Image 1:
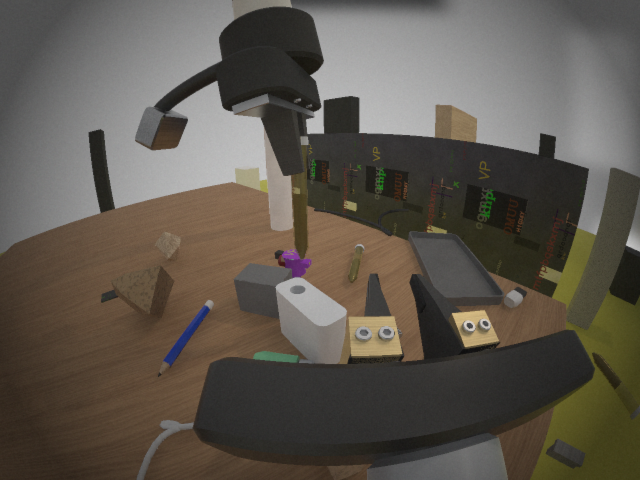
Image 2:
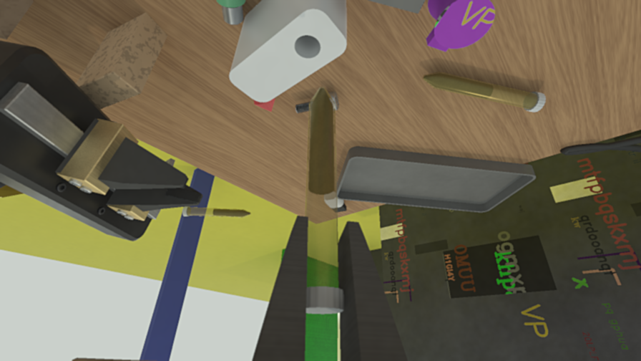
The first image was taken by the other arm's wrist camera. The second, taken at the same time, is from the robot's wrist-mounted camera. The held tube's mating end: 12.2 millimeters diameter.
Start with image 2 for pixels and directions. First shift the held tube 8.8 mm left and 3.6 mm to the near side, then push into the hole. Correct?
Yes. It's already straight, so go ahead.
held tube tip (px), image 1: [302, 259]
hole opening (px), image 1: [297, 289]
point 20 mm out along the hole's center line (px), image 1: [296, 269]
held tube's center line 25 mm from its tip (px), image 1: [300, 231]
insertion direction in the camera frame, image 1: [0.01, 0.92, 0.40]
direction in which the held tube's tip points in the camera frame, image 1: [0.01, 0.93, 0.37]
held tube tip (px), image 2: [322, 89]
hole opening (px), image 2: [307, 47]
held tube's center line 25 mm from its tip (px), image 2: [321, 129]
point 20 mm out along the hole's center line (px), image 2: [305, 73]
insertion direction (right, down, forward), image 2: [0.04, -0.86, 0.50]
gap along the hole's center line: 25.3 mm
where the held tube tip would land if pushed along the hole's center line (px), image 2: [323, 54]
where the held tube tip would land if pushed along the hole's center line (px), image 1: [303, 284]
